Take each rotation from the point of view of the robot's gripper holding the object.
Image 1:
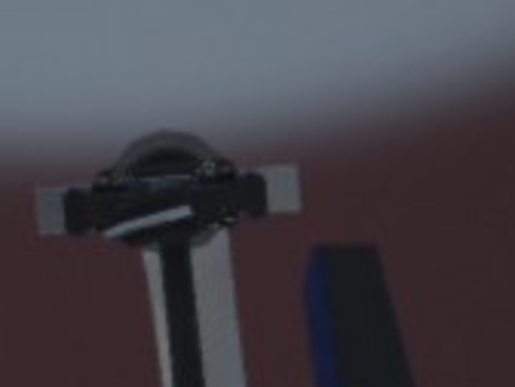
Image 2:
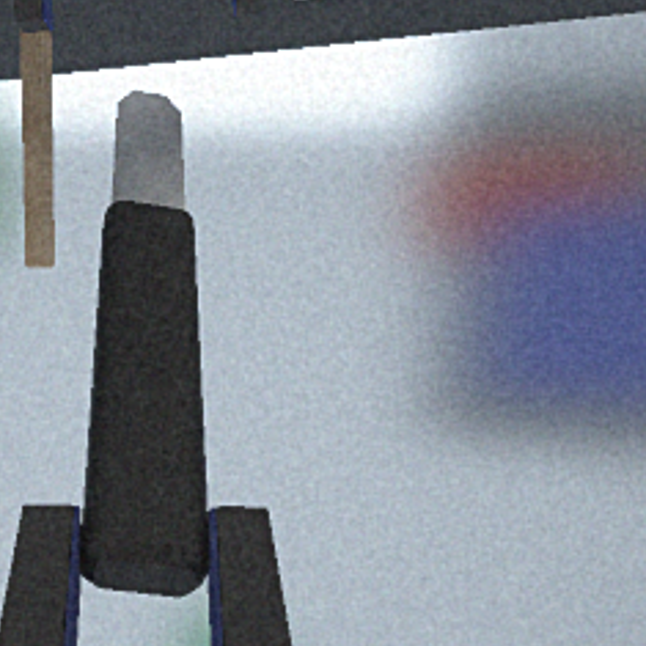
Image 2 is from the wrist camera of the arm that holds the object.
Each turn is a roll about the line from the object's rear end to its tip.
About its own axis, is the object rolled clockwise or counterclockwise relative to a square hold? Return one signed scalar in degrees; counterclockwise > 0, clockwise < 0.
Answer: -10
